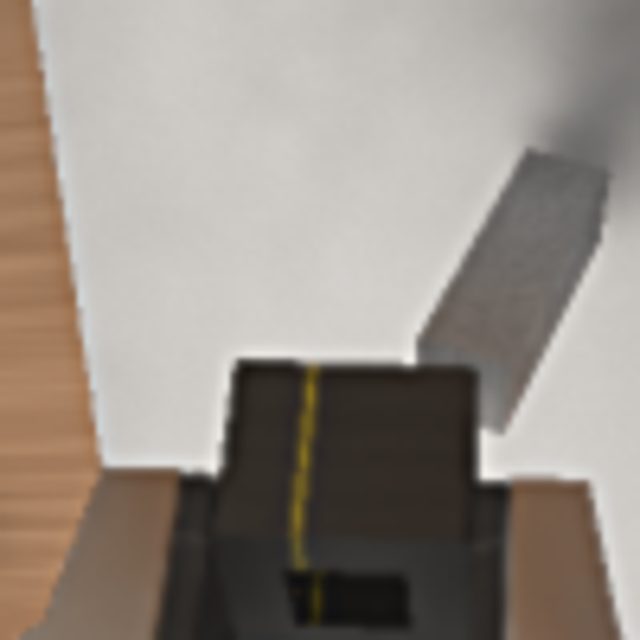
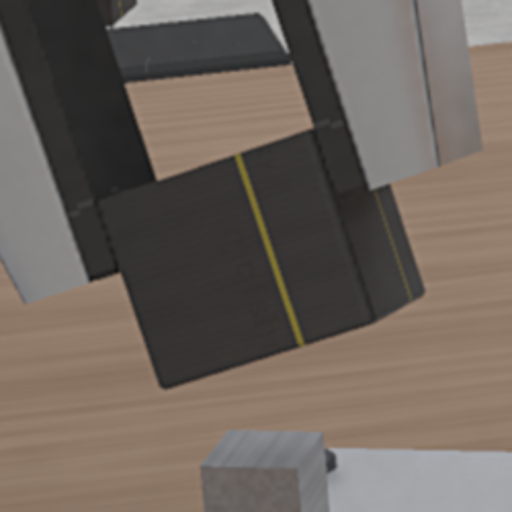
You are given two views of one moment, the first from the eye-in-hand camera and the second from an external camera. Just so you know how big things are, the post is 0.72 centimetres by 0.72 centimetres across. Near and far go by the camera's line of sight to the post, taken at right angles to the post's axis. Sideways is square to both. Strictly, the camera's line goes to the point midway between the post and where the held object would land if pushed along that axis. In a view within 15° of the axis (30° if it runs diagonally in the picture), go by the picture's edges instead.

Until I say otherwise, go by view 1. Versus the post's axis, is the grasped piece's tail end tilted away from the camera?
Yes
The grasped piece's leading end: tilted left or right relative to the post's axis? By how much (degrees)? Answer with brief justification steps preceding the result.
Leading end at [364, 428]
10 mm back along its center line: [353, 554]
If it were straight, that would be at [306, 529]
The difference has a component of 53.3 px right
At about 15.38 px/mm, that's 53.3 / 15.38 = 3.5 mm
Its tail end leans asin(3.5 / 10) = 20° that way, so its leading end points left
Answer: Left, 20°
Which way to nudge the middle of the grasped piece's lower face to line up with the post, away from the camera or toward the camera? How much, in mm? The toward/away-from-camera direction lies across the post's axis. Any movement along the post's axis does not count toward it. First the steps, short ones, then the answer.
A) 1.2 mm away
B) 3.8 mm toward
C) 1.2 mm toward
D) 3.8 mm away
View 1: leading end at [364, 428], post at [461, 387]
View 2: leading end at [297, 342], post at [262, 448]
Let g be the gap along the axis, d the offset away from view 1's camera, and s the offset to the right in view 1
s ≈ -4.6 mm
In view 1 it looks 5.6 mm out along the axis: 0.73 g + 0.69 d + 0.02 s = 5.6
In view 2 it looks 7.1 mm out along the axis: 0.94 g + 0.29 d + 0.21 s = 7.1
Solving: g = 9.0 mm, d = -1.2 mm
Answer: A
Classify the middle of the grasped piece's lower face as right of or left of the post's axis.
Left
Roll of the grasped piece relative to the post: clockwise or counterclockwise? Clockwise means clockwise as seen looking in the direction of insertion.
Counterclockwise
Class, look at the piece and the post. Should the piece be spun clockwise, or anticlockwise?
clockwise
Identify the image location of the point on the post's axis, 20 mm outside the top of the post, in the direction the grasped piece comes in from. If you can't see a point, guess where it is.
[357, 583]
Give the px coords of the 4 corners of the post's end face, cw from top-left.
[417, 337], [511, 365], [504, 435], [414, 408]
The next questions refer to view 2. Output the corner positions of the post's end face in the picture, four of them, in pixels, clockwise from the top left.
[228, 430], [323, 431], [297, 468], [199, 466]
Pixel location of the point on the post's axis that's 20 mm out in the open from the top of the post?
[238, 178]
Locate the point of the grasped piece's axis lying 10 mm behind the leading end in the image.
[250, 204]
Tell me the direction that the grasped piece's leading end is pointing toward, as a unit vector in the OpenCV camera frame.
[0.32, 0.94, 0.09]
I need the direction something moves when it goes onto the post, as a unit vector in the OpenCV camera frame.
[0.07, 0.93, 0.35]
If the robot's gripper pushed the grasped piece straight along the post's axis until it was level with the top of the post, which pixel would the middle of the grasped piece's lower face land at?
[307, 463]
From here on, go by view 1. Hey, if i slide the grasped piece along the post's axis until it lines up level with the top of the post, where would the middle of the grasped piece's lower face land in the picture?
[411, 346]
